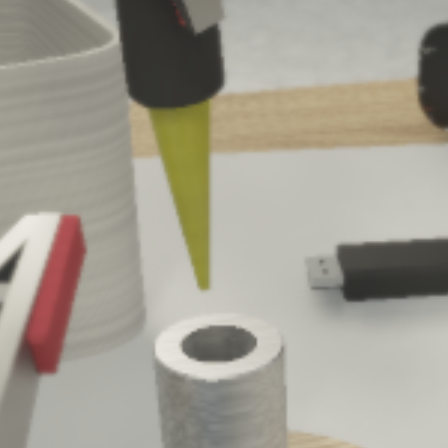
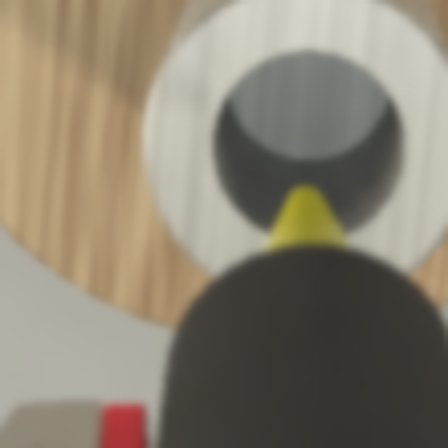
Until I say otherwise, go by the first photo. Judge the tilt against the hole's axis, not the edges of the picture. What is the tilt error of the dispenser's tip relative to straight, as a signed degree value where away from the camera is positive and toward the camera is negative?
+2°

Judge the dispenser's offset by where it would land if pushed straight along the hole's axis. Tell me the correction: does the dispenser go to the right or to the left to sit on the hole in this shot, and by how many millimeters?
To the right, 1.5 millimeters

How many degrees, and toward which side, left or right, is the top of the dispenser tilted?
4 degrees, left
